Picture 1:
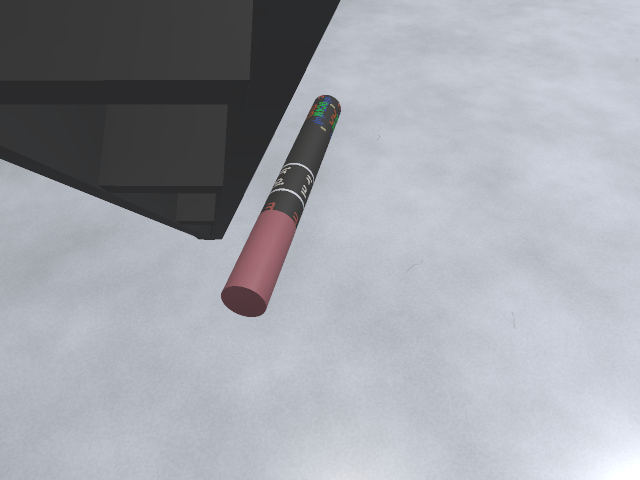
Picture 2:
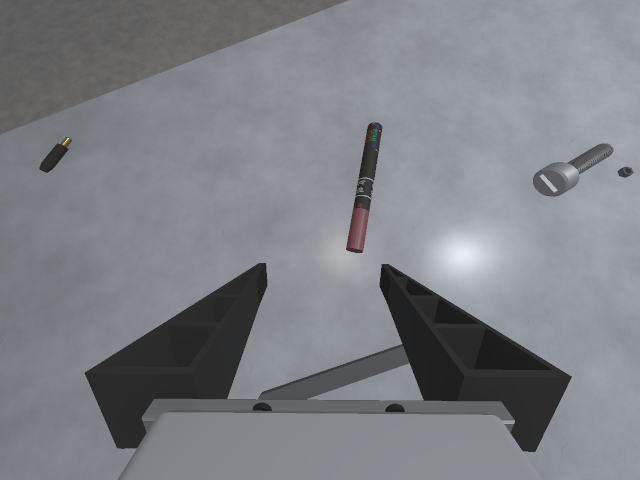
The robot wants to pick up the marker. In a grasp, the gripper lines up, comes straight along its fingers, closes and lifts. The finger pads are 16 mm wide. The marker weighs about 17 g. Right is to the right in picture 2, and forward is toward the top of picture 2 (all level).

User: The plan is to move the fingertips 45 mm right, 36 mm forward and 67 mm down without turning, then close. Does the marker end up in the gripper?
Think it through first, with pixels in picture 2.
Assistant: Open fingertips: [332, 245] and [408, 245]
Their height above the table: 10 mm
Way in: clear.
The fingers overlap it by 8 mm from their tips.
Width at the pads: 15 mm
Once gripped, the pads press on it head-on.
Weight: about 17 g
Center of mass: [365, 184]
The pads can hold that.
Answer: Yes.

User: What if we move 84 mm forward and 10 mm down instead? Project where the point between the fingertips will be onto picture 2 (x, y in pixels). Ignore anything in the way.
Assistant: [323, 165]

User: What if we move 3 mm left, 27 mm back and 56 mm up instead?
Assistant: [319, 329]
